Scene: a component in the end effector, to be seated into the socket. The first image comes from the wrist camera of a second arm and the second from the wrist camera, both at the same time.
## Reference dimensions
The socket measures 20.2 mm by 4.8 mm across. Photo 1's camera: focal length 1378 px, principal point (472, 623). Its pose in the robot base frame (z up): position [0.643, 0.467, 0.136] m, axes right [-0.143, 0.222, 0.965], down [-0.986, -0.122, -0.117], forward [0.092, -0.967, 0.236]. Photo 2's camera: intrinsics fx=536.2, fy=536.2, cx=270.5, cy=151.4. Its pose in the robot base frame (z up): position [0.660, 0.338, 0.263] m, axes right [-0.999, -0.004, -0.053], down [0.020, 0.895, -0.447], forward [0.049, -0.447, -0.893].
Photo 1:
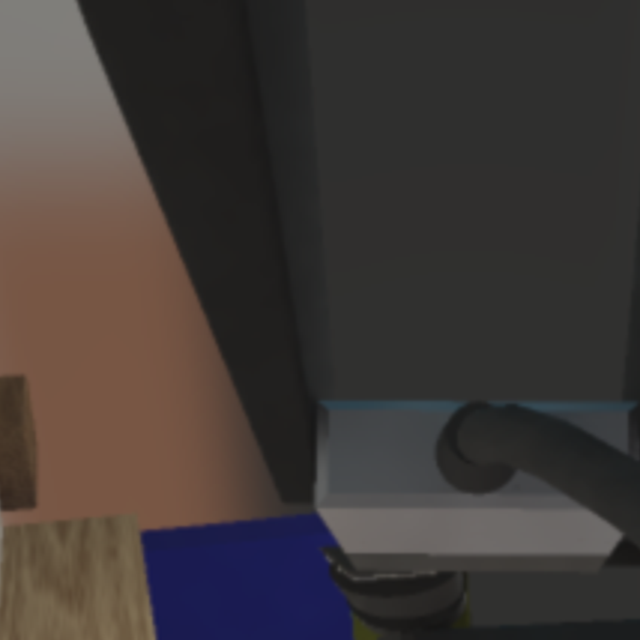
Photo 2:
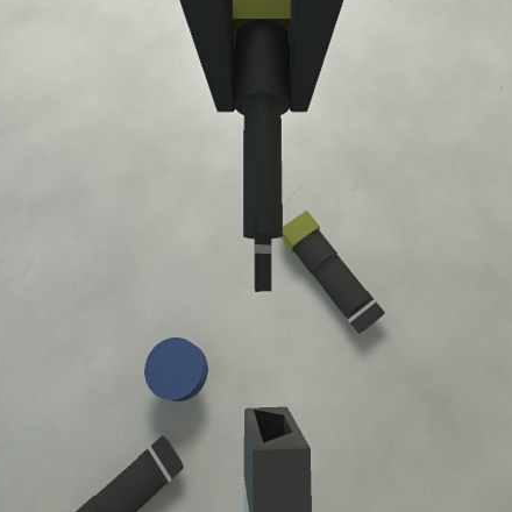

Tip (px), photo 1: (389, 554)
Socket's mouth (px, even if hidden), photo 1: (477, 531)
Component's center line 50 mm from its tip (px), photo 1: (410, 602)
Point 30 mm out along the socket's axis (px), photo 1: (477, 571)
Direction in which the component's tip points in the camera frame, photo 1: [0.00, -0.09, -1.00]
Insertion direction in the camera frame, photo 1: [0.00, -0.09, -1.00]
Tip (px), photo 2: (263, 291)
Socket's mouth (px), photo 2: (272, 423)
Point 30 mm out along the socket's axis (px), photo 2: (271, 230)
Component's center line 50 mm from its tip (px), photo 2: (262, 38)
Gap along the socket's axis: 20 mm
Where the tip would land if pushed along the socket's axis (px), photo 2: (263, 409)
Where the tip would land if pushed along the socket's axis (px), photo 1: (376, 525)
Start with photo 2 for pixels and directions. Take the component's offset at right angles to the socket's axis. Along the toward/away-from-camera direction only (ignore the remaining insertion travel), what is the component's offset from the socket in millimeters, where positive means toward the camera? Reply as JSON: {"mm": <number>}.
{"mm": -10}
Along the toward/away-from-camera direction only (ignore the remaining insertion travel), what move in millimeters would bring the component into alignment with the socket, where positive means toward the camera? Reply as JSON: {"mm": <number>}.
{"mm": 10}
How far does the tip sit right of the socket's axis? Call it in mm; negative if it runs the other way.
-1
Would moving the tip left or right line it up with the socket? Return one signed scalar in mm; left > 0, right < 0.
-1
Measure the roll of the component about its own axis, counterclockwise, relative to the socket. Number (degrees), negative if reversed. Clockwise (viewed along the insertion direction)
-4.8
